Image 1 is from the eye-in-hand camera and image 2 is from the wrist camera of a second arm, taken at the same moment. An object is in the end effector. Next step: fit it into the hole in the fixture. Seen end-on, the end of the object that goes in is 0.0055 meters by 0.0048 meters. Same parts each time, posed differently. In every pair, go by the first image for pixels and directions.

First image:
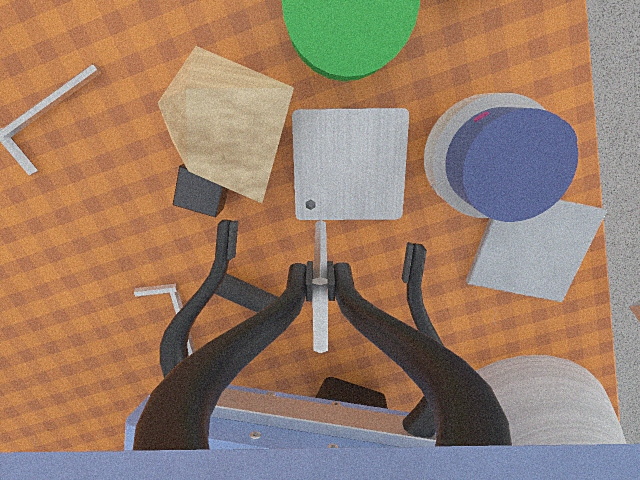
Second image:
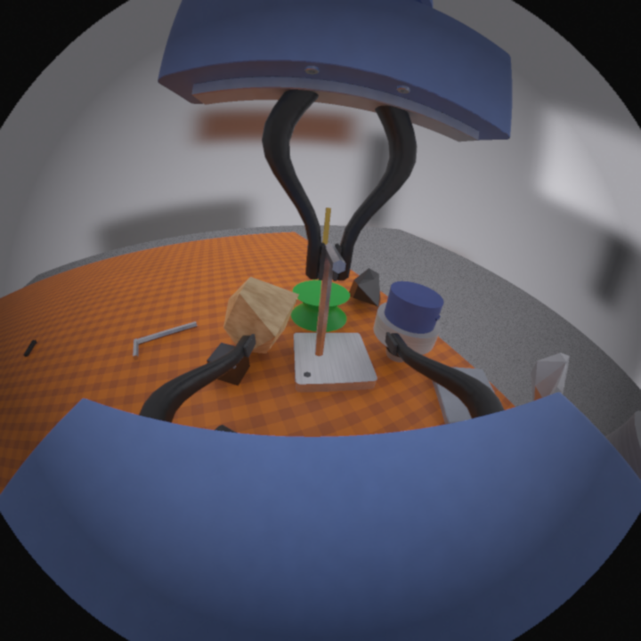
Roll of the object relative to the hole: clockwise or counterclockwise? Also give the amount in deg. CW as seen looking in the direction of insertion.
0 degrees
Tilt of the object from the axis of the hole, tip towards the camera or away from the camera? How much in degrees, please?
0 degrees
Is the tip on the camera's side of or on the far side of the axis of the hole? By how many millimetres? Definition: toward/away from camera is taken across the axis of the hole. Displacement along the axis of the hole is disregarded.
far side, 3.5 mm
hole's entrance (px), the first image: (310, 204)
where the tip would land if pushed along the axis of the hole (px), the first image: (321, 211)

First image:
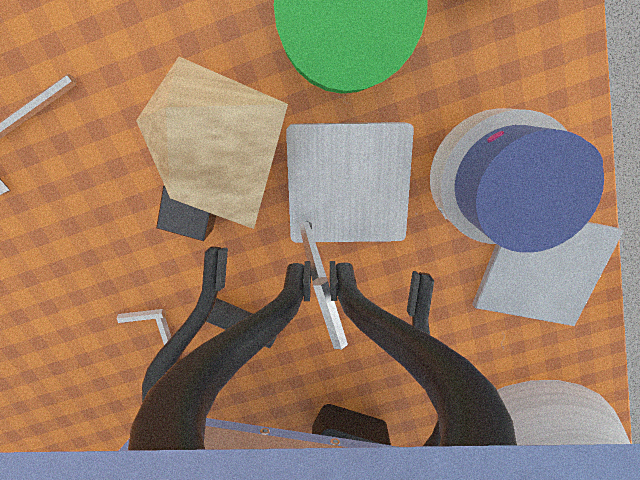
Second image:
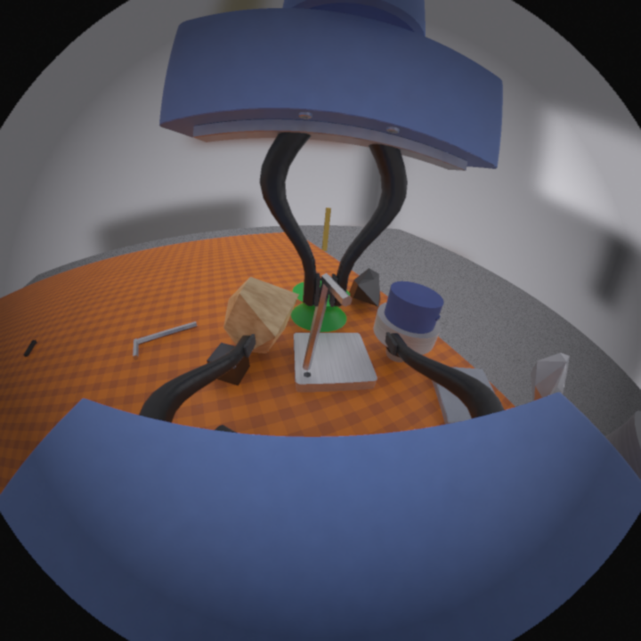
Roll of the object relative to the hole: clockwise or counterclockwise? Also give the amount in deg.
counterclockwise, 15 degrees
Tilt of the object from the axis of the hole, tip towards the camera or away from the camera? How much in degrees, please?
away, 1 degree
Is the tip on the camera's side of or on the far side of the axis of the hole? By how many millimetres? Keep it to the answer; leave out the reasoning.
camera's side, 1.5 mm
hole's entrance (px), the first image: (306, 226)
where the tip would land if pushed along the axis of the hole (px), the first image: (304, 223)

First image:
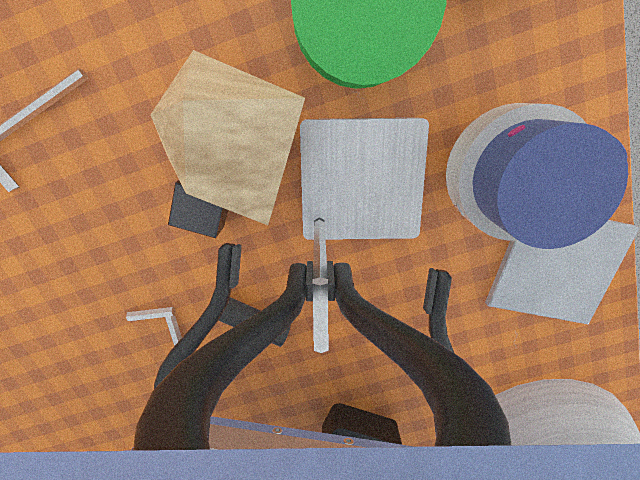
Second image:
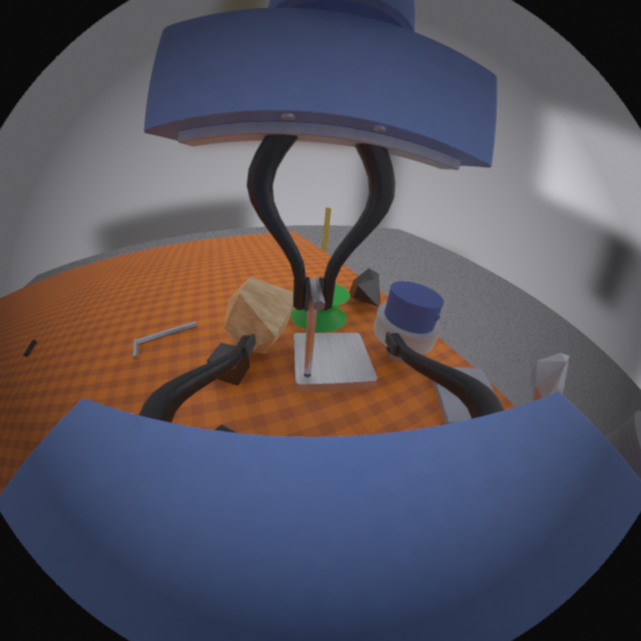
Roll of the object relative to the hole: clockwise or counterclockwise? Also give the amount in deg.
0 degrees
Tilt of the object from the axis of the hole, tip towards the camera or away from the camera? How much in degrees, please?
0 degrees
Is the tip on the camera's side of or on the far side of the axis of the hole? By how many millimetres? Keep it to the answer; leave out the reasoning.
0.0 mm
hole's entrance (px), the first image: (319, 223)
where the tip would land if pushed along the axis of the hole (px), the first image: (319, 223)

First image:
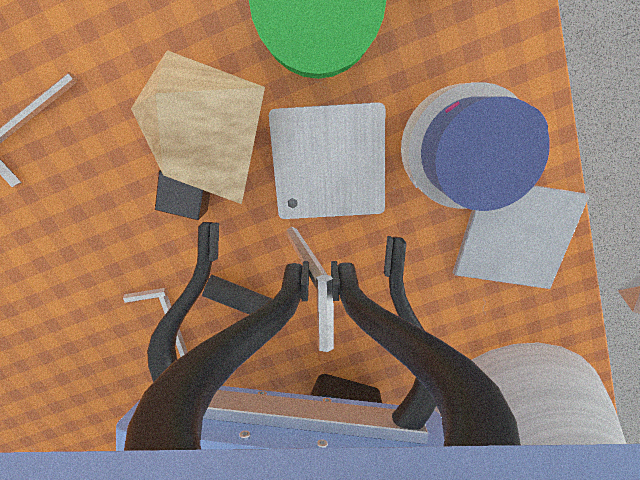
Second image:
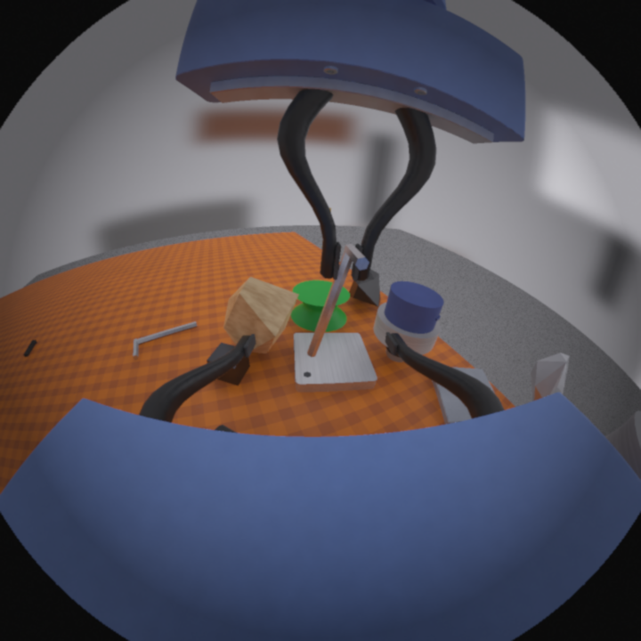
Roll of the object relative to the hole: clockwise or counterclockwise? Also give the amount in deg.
clockwise, 3 degrees
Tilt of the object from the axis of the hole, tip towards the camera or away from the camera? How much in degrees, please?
away, 6 degrees
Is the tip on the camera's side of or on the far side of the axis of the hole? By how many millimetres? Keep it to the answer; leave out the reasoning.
far side, 6.7 mm
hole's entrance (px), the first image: (292, 203)
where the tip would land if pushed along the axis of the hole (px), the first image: (294, 216)

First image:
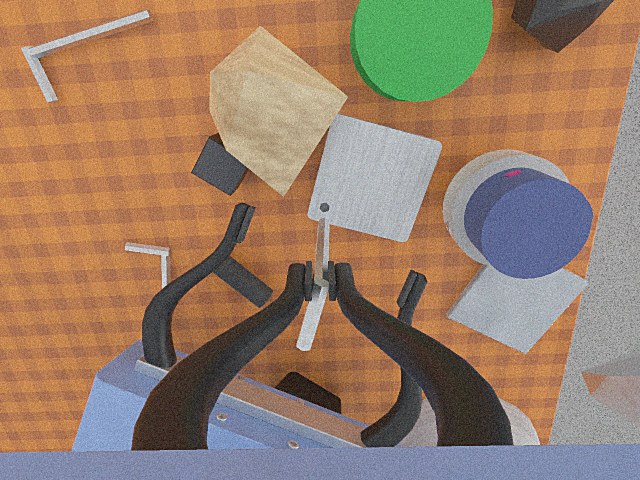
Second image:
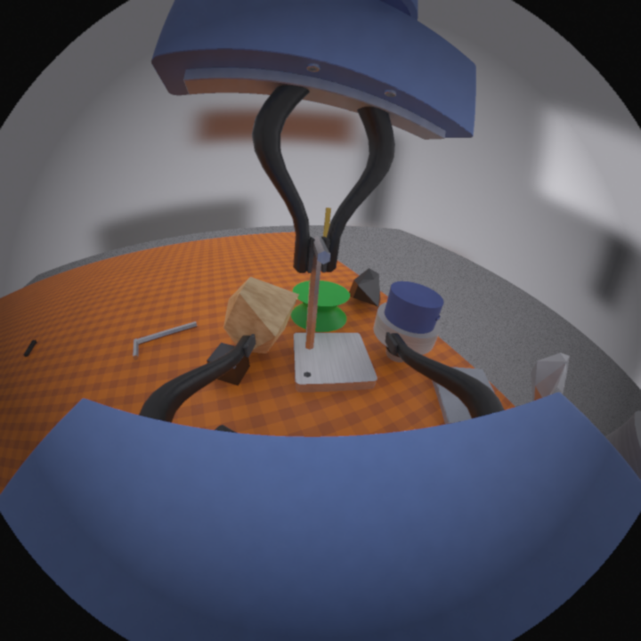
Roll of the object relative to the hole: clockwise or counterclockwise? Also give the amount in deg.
0 degrees
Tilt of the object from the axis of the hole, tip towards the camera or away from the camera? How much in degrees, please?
0 degrees
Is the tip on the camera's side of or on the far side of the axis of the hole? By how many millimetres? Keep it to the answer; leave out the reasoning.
0.0 mm
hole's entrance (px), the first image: (324, 207)
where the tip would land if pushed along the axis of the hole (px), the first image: (324, 207)
